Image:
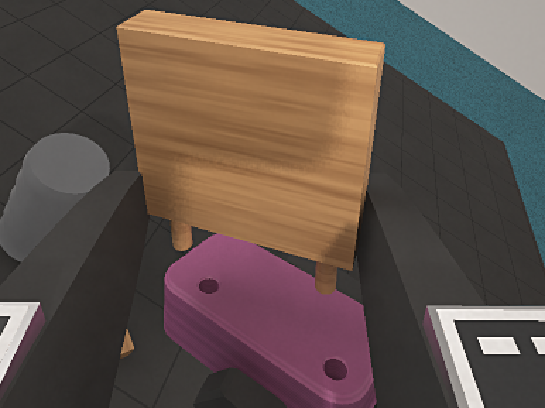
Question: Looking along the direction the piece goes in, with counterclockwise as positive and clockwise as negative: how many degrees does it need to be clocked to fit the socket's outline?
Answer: -16°
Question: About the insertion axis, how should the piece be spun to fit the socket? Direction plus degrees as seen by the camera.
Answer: CW 16°
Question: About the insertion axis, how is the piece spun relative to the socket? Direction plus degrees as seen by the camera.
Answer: CCW 16°
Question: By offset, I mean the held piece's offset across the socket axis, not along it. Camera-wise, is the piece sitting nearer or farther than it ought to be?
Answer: farther
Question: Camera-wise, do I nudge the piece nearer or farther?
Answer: nearer
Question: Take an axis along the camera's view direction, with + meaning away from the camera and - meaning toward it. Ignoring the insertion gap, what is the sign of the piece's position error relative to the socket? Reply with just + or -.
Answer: +
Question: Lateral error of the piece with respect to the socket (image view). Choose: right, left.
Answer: Left
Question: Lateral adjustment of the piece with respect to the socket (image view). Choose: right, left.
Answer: Right
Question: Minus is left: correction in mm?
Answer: 5 mm
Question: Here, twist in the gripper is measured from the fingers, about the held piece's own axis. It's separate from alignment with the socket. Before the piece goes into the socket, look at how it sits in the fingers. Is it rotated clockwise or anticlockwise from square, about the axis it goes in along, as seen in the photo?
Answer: It's rotated clockwise from square.
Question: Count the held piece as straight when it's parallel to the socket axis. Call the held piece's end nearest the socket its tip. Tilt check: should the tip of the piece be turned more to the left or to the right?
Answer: left
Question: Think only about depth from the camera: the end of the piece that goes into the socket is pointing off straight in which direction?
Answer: Away from the camera
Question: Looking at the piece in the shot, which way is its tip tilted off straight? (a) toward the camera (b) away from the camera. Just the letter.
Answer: b
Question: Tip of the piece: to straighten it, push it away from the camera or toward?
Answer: Toward
